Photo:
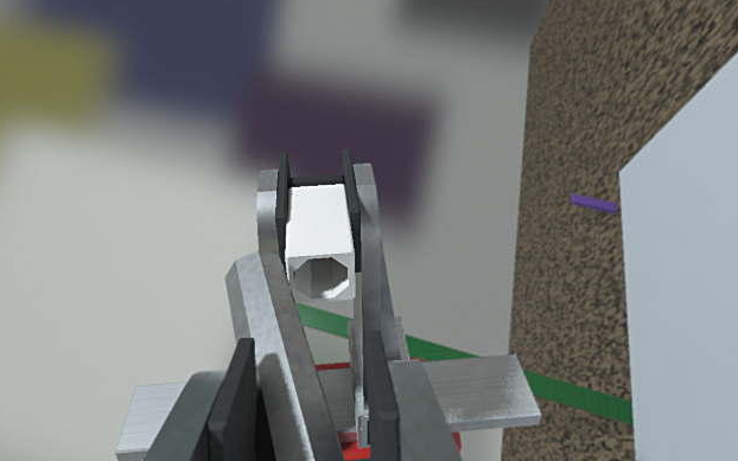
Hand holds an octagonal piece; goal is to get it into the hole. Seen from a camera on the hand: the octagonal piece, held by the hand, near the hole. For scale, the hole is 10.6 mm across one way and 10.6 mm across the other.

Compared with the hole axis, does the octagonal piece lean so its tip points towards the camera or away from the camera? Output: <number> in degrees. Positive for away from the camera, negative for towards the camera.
-1

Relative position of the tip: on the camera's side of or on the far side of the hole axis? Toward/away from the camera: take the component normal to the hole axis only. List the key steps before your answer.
Tip at [255, 273], hole at [321, 278]
Gap along the axis ≈ 1.7 mm
Pushed straight in, it lands at [256, 266]
Its miss has a component of 11.9 px towards the camera
Scale that way ≈ 3.9 px/mm
Offset = 11.9 / 3.9 = 3.1 mm
Final answer: camera's side

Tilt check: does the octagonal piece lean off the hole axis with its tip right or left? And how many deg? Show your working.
Tip at [255, 273]
30 mm back along its center line: [297, 443]
If it were straight, that would be at [234, 450]
The difference has a component of 62.4 px right
At about 7.76 px/mm, that's 62.4 / 7.76 = 8.0 mm
Its rear end leans asin(8.0 / 30) = 15° that way, so its tip points left
Final answer: 15° left
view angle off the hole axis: 46°
